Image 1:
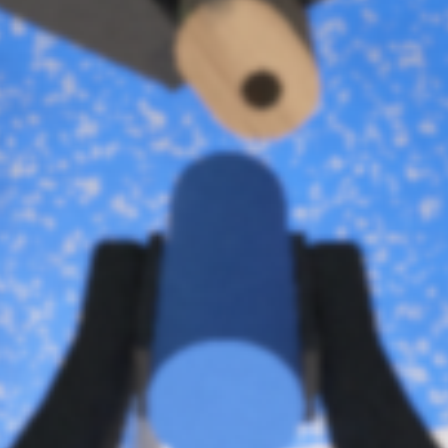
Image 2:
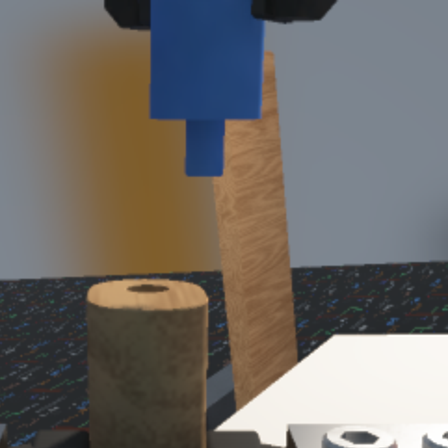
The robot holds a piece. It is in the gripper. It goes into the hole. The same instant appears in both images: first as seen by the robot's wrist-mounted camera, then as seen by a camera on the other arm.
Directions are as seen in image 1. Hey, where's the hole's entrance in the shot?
[261, 89]
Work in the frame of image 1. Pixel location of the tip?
[228, 181]
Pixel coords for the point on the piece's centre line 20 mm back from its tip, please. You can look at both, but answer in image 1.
[227, 268]
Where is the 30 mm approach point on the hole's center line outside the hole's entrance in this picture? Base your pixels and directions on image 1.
[268, 202]
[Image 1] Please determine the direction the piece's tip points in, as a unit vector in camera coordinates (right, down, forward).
[0.06, -0.40, 0.91]
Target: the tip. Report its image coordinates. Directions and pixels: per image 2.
[204, 175]
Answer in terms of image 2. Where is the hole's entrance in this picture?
[147, 288]
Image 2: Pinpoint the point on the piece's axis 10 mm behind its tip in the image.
[206, 78]
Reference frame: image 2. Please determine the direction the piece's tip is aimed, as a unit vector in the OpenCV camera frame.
[0.00, 0.94, 0.35]
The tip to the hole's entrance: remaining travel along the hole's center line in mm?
12 mm
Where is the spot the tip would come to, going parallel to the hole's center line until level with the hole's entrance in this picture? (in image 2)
[202, 284]
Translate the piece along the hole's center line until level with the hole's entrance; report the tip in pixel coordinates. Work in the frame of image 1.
[228, 138]
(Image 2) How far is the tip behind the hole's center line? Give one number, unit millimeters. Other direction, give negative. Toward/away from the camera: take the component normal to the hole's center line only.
3
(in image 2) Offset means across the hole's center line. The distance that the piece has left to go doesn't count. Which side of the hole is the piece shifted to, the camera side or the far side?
The far side, 3 mm.
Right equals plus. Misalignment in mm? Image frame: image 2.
6 mm
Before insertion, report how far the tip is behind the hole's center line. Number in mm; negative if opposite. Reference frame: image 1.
6
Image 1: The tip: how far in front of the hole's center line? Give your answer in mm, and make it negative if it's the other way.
-6
